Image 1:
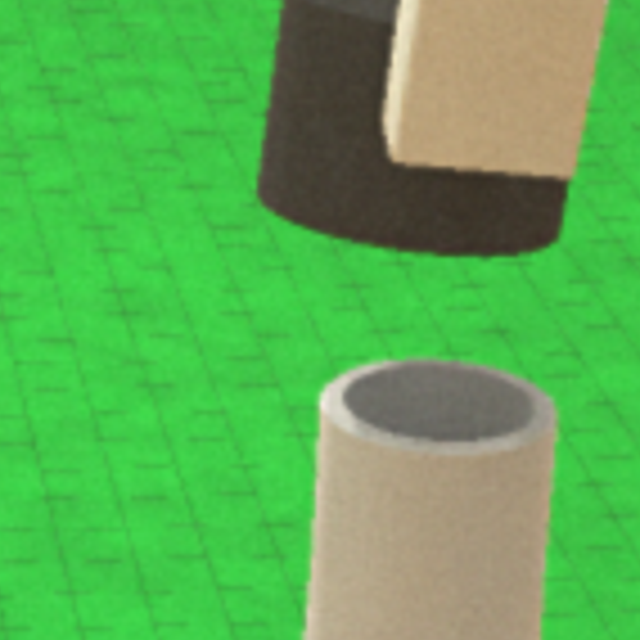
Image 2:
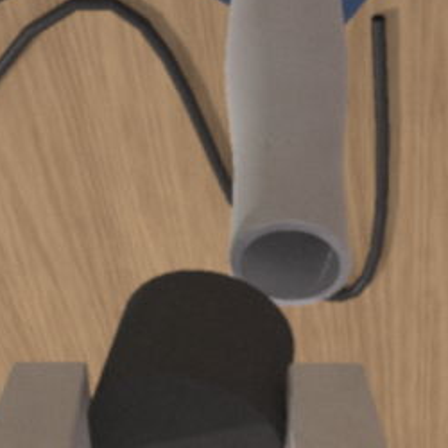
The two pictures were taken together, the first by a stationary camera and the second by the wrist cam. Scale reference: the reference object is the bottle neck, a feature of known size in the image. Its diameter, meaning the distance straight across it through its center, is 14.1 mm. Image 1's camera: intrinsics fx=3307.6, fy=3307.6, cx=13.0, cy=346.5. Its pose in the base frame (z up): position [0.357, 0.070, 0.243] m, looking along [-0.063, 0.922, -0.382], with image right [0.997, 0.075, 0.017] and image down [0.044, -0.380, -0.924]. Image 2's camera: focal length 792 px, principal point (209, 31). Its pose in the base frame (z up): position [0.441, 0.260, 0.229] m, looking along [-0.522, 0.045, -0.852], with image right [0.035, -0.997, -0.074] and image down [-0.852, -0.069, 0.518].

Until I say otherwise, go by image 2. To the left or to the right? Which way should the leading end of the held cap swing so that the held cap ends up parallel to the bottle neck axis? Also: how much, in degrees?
left, 6°

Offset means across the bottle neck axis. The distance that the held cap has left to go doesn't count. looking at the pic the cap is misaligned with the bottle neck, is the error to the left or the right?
to the left

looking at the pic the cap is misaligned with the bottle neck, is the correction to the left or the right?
to the right

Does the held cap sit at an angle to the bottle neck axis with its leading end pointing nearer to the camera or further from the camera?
further

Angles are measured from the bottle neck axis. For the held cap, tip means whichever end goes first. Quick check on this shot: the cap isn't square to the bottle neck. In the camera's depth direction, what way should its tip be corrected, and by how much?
Toward the camera, 5°

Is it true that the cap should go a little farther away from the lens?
No

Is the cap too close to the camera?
No.

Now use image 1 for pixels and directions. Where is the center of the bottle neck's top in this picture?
(439, 402)

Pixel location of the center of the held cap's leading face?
(407, 215)

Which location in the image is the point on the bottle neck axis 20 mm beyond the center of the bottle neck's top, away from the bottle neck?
(462, 84)

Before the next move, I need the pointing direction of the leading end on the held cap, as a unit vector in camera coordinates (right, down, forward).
[-0.11, 0.95, 0.29]

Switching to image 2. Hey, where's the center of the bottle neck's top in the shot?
(289, 266)

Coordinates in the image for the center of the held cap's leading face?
(207, 335)

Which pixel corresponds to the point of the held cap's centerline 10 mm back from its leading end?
(189, 415)

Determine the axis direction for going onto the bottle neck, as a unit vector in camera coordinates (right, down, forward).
[0.07, -0.52, 0.85]

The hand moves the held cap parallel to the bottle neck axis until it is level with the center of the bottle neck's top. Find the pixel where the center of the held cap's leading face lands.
(213, 273)

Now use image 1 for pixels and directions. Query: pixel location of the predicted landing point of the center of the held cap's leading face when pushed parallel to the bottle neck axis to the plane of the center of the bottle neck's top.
(398, 345)
